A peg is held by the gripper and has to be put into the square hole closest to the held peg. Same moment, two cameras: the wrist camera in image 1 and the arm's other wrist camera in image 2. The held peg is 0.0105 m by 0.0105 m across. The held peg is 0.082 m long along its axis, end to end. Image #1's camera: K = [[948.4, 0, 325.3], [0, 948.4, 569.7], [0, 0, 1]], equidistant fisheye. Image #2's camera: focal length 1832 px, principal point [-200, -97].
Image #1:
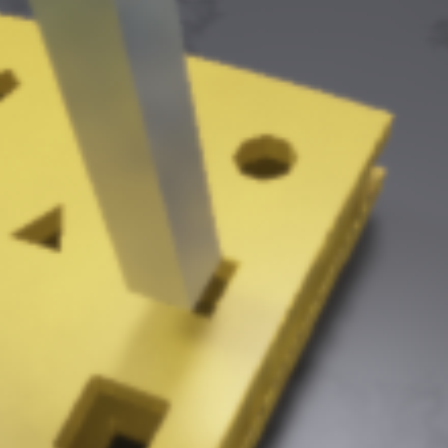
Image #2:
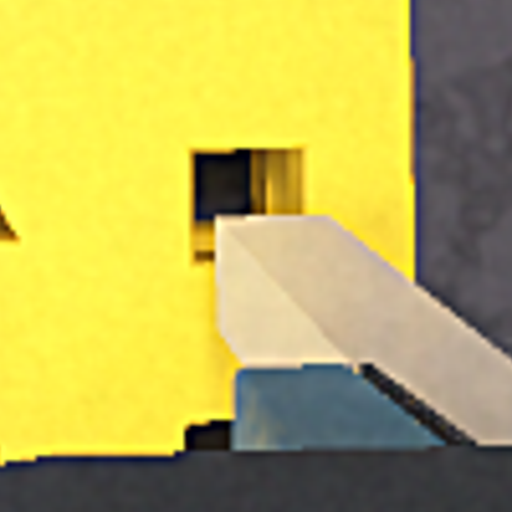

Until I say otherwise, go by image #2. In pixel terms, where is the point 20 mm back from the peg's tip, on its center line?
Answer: [321, 324]
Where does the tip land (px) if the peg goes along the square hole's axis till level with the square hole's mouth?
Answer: [252, 255]
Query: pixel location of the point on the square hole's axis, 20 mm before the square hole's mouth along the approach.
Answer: [306, 244]
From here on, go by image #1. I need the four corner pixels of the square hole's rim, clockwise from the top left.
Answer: [177, 242], [239, 263], [209, 316], [146, 294]
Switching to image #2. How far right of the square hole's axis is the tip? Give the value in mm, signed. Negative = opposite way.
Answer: 0
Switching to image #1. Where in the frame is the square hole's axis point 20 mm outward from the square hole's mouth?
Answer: [181, 199]
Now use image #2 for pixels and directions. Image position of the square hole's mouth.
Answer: [249, 206]
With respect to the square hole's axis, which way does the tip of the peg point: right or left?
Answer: right
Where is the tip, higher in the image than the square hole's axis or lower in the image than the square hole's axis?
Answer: lower
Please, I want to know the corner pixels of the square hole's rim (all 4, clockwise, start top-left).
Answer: [192, 151], [304, 148], [307, 261], [194, 263]
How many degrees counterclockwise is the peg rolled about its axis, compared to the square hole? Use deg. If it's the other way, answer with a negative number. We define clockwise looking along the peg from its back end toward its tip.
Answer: 0
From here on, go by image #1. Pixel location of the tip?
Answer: [175, 273]
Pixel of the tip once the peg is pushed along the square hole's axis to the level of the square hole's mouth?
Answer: [180, 302]
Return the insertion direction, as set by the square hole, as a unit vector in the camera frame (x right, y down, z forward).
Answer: [-0.04, 0.29, 0.96]
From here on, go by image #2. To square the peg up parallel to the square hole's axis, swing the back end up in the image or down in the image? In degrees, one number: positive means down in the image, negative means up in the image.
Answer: -1
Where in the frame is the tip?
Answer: [273, 272]
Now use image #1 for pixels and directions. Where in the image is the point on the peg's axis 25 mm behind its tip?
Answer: [145, 162]
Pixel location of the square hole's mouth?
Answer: [193, 278]
